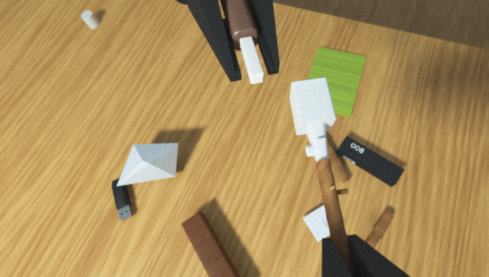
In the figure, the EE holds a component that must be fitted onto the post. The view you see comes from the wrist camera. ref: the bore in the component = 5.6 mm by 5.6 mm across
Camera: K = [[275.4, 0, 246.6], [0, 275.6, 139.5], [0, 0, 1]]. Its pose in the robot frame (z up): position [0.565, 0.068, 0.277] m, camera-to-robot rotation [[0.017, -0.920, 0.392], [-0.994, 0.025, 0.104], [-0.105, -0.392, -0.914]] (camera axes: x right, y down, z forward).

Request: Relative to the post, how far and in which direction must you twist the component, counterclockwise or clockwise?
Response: Twist it 6° clockwise.

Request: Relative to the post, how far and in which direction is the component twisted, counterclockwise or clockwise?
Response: It's twisted 6° counterclockwise.

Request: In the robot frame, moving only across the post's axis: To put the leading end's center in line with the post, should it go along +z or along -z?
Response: +z

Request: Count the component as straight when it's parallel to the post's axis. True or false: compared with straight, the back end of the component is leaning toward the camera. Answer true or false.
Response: false

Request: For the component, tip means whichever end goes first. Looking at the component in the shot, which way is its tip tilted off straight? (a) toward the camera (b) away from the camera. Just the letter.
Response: a

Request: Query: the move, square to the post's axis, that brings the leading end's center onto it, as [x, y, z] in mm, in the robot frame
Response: [-4.0, 17.5, 5.6]

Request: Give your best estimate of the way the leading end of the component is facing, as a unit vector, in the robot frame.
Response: [0.99, 0.12, 0.06]

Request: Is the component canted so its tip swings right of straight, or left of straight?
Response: Right

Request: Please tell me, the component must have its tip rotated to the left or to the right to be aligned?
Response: To the left.

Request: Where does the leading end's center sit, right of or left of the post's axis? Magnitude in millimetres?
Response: right, 16.4 mm

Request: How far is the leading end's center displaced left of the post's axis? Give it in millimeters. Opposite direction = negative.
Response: -16.4

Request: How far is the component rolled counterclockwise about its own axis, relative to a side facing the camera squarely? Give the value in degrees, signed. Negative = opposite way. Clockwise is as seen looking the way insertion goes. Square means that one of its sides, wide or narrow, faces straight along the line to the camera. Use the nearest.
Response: -12

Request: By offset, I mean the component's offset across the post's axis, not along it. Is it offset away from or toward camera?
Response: Away

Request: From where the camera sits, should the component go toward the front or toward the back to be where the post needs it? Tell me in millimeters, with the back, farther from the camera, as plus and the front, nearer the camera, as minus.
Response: -9.2 mm
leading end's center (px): (307, 88)
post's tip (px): (257, 79)
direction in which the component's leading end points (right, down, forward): [-0.11, -0.93, 0.34]
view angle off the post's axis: 51°
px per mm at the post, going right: 2.6
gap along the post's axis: 5.4 mm
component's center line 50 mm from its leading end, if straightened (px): (359, 213)
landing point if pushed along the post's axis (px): (302, 77)
